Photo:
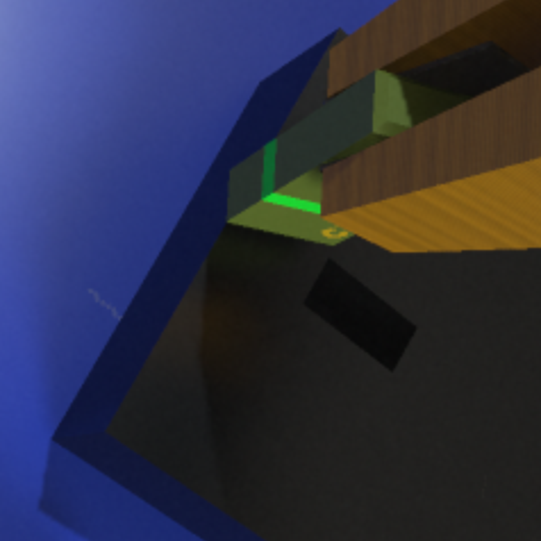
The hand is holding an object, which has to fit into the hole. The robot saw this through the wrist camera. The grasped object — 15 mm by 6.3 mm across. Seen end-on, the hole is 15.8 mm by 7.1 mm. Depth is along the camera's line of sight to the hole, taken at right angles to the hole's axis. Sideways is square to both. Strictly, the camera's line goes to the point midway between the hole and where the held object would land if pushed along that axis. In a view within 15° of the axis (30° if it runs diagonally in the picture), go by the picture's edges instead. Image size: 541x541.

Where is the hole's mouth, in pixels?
(361, 315)

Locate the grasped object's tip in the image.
(277, 210)

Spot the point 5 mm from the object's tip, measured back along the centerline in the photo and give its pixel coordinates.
(300, 197)

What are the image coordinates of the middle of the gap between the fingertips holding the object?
(357, 156)

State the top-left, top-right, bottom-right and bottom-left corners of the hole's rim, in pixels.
(329, 257), (417, 327), (392, 372), (302, 303)

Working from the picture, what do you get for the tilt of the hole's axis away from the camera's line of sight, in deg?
33 degrees

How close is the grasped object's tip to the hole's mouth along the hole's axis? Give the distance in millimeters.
3.0 mm

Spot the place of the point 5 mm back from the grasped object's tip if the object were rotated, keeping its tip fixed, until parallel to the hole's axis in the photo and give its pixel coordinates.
(298, 201)

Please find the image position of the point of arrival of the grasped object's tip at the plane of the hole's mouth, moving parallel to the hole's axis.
(266, 216)

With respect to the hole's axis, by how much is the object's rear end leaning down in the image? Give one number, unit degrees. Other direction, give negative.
-4

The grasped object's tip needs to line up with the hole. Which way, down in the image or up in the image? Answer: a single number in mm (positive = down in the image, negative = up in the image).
15.6

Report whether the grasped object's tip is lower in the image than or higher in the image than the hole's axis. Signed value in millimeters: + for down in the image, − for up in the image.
-15.6

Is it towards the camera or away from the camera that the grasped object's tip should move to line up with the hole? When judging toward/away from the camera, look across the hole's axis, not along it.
Away

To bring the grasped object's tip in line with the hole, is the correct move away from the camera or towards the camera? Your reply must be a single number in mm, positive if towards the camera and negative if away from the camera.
-9.2

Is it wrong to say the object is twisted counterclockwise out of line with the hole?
No

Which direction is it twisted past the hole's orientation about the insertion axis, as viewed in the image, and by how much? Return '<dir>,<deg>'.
counterclockwise,25

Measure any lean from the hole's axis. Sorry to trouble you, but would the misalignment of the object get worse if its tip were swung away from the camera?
No

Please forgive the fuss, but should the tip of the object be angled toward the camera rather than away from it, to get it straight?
No
